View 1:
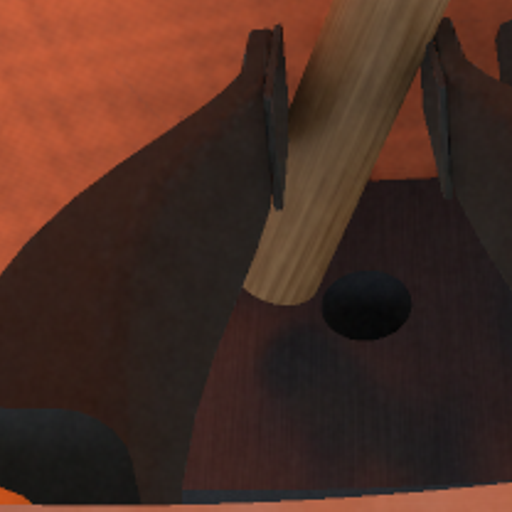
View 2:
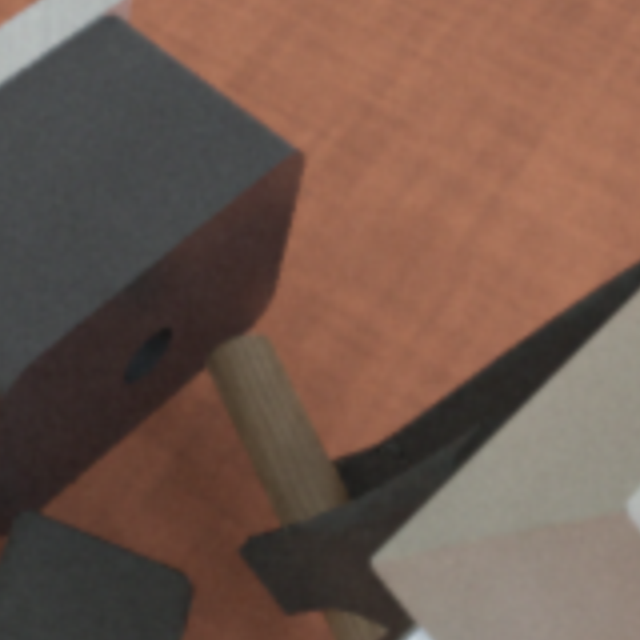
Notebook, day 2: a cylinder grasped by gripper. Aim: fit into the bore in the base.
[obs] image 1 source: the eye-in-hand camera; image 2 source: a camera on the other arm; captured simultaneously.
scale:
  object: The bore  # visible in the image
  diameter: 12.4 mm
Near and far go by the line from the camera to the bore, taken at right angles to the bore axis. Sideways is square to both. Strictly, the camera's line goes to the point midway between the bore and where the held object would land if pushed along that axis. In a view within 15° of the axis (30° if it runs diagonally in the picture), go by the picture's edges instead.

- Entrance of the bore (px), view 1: [366, 304]
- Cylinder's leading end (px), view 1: [274, 271]
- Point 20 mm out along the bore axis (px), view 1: [355, 207]
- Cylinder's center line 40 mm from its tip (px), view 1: [378, 28]
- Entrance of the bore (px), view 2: [148, 355]
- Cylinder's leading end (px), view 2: [237, 351]
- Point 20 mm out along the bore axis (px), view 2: [238, 436]
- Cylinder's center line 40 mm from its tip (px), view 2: [350, 583]
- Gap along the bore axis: 10.0 mm
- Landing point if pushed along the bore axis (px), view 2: [192, 313]
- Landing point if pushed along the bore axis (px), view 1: [284, 317]

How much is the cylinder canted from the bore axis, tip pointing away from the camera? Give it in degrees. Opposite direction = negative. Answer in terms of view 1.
-4

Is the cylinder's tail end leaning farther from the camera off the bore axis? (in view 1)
Yes

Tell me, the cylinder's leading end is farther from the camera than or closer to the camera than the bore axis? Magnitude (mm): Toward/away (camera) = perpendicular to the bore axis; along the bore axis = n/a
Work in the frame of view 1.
Closer, 0.2 mm

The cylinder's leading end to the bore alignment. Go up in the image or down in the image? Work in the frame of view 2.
Down

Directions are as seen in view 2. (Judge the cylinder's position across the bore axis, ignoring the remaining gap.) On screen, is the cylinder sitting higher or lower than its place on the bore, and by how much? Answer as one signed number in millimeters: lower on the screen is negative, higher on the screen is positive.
+10.6 mm
